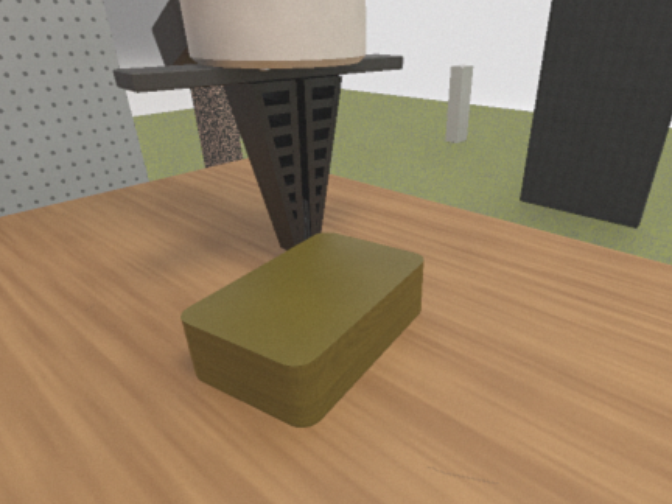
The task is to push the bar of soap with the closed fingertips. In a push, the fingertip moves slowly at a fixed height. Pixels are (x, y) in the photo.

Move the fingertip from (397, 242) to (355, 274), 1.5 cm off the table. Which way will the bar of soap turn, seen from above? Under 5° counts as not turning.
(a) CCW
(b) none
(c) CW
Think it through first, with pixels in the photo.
In the photo, it goes mostly left.
The center of mass is at (317, 310). Projected to the push's height, it's at (316, 304).
The push's line passes through the center of mass.
Pushing left, through the center of mass, slides it with almost no turn.
Answer: b
